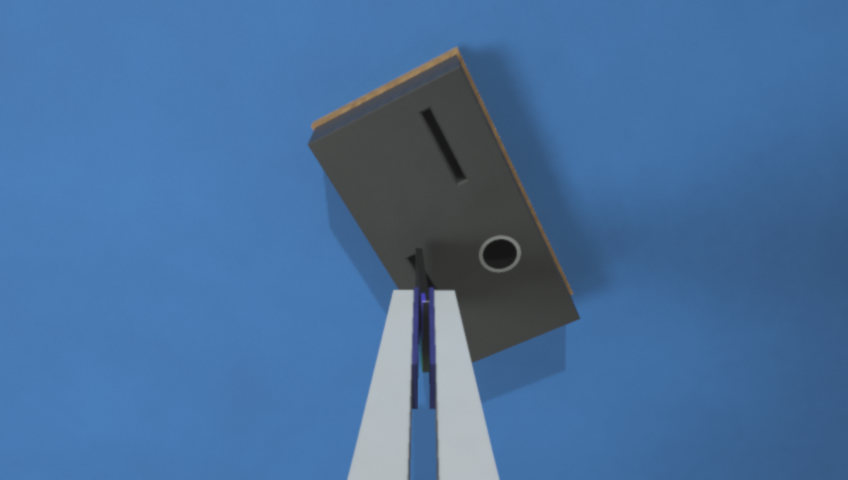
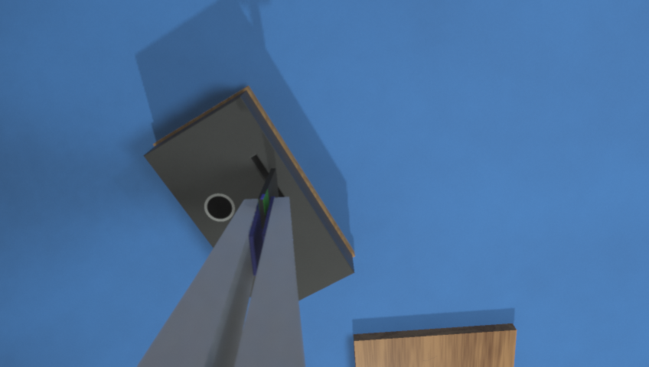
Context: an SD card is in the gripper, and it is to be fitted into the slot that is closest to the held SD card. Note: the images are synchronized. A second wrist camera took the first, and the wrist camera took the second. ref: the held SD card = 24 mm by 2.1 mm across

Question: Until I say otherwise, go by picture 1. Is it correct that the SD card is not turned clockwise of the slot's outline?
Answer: No
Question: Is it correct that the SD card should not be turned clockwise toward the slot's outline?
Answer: Yes
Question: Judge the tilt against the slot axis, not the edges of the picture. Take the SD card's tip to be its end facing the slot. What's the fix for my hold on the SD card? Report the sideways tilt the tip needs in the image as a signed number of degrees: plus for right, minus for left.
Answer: 3°
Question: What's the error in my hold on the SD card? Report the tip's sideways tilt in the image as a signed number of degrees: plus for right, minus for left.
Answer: -3°
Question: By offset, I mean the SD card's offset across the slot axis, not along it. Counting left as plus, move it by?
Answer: -3.1 mm
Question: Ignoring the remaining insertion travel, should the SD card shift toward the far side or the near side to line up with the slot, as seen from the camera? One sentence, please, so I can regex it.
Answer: It should shift toward the far side.
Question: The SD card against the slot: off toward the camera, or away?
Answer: toward the camera
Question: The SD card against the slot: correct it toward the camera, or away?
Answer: away
